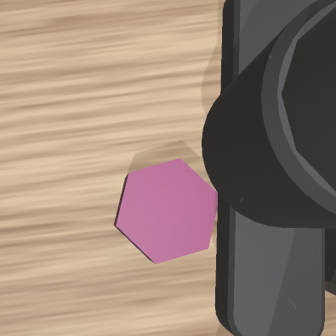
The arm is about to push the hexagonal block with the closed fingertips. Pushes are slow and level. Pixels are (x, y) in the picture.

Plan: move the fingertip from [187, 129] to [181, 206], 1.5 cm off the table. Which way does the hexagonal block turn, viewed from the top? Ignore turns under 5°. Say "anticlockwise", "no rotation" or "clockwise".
clockwise

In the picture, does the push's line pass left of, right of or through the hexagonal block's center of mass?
Right of it

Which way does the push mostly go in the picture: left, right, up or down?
down
